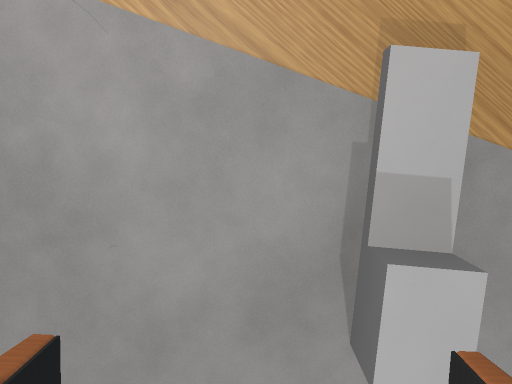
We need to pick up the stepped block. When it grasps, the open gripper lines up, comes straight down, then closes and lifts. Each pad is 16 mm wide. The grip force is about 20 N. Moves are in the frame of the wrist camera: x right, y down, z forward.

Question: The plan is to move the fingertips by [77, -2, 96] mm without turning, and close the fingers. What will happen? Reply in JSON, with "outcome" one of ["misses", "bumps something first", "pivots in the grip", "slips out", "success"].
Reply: {"outcome": "success"}

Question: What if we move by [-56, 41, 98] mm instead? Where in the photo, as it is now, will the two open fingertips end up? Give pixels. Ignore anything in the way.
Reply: [44, 364] and [235, 372]
